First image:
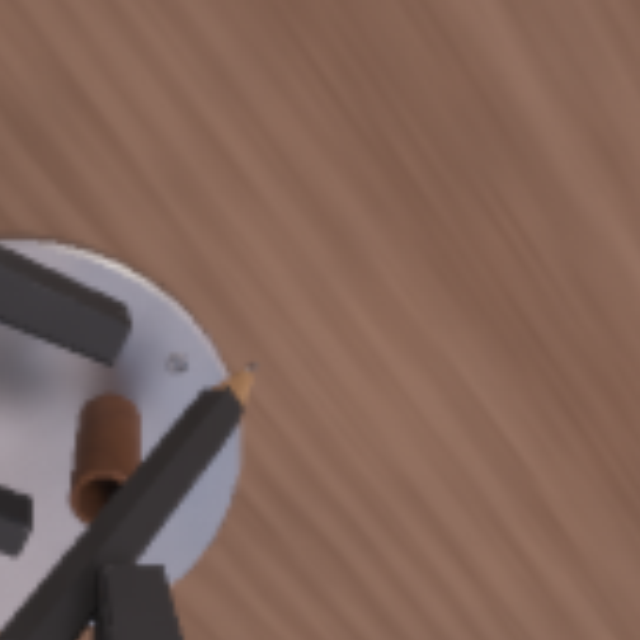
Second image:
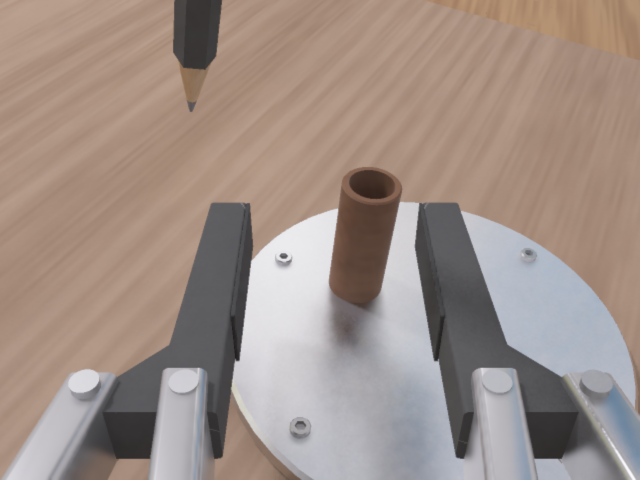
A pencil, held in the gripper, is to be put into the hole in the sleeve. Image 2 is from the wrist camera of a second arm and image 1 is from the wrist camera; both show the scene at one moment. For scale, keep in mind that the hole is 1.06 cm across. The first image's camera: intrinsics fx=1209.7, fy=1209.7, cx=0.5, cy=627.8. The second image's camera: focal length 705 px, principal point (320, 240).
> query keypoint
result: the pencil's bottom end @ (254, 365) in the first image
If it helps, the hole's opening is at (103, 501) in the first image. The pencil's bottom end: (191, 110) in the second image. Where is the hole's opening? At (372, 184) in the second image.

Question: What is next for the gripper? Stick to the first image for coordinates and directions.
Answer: Tilt the pencil's tail end 21° right and 3° to the far side, pivoting on its leading end. Move the pencil 27.5 mm left and 32.3 mm to the far side. Then guide it straight in.
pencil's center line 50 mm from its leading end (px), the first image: (146, 501)
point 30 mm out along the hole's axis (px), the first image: (96, 590)
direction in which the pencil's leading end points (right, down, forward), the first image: [0.45, -0.54, 0.71]
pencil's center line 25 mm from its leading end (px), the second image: (196, 30)
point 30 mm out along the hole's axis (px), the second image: (393, 64)
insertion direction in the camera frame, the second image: [-0.09, 0.73, 0.68]
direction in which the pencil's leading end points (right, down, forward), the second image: [-0.20, 0.45, 0.87]
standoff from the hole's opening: 10.0 mm
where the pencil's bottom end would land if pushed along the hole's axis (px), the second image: (192, 147)
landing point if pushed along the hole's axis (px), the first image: (250, 340)
